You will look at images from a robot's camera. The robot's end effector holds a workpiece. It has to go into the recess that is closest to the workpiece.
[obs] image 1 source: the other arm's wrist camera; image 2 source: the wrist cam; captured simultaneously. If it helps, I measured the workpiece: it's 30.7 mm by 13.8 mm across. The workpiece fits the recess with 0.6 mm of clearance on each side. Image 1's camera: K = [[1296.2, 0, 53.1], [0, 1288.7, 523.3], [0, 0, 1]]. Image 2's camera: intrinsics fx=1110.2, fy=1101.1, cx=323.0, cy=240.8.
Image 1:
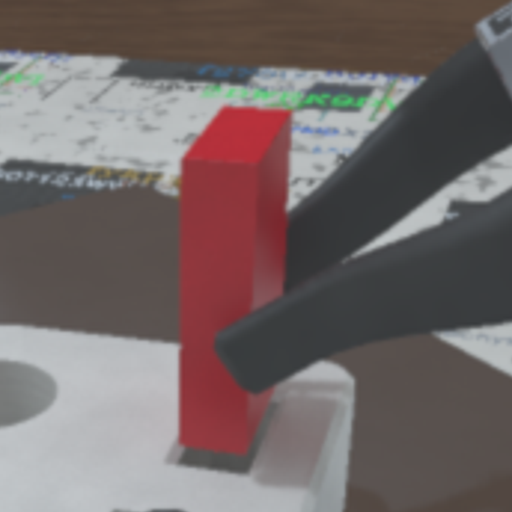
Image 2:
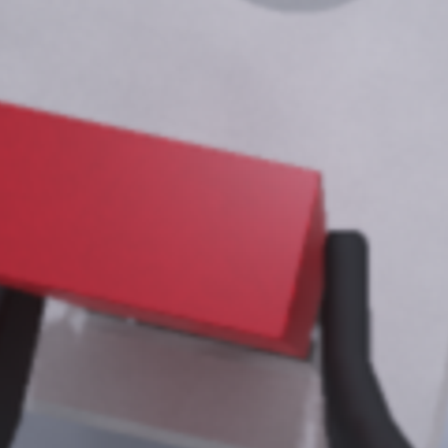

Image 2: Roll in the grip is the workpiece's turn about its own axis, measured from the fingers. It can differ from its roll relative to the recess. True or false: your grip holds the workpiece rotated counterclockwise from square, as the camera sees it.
False
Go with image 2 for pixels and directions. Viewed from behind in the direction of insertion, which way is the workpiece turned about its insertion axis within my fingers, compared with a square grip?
Clockwise
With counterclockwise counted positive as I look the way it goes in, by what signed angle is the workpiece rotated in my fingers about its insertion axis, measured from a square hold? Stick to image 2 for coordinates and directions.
-13°
